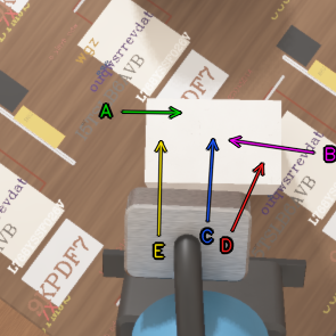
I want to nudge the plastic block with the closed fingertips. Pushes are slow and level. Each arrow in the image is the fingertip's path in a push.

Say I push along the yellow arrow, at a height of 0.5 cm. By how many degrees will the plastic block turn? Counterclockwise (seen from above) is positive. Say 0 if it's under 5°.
-34
